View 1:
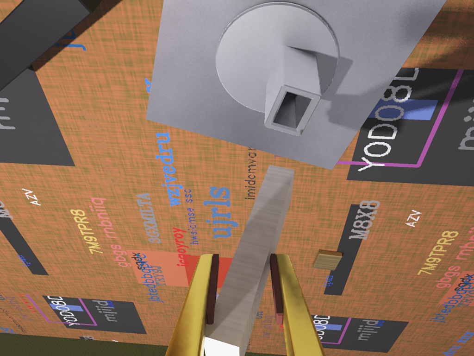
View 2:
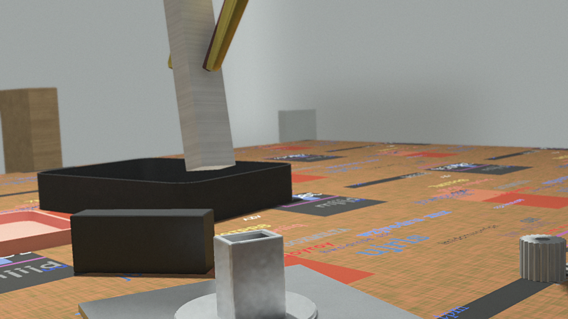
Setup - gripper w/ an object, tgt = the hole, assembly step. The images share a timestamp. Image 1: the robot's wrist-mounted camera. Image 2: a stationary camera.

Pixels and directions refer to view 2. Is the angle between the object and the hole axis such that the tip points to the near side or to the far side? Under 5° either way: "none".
Near side
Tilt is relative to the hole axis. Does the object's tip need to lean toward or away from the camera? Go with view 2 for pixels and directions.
It needs to lean away from the camera.
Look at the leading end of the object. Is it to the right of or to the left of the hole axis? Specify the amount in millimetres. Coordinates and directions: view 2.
13.4 mm left
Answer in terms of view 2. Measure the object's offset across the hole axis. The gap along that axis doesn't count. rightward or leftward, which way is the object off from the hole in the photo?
leftward
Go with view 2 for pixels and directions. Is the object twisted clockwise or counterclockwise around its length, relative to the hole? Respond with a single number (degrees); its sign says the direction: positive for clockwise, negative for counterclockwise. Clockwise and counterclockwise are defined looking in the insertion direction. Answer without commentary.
-18
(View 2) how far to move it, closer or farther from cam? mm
farther, 6.0 mm
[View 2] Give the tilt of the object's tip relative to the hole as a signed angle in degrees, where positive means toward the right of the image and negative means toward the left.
+5°
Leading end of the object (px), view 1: [280, 182]
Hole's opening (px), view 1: [291, 112]
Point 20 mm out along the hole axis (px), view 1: [292, 141]
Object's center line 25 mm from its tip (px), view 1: [265, 225]
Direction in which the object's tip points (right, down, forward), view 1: [0.30, -0.65, 0.70]
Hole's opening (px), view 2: [248, 236]
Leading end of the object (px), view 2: [211, 168]
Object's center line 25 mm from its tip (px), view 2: [202, 106]
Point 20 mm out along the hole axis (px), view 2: [245, 187]
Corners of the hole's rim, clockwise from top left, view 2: [222, 236], [261, 230], [273, 235], [233, 241]
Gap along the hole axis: 29.5 mm
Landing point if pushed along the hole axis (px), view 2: [214, 241]
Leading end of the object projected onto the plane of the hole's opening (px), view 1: [280, 136]
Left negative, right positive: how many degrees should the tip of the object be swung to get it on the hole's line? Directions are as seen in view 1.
-12°
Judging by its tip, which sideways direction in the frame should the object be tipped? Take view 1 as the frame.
Left
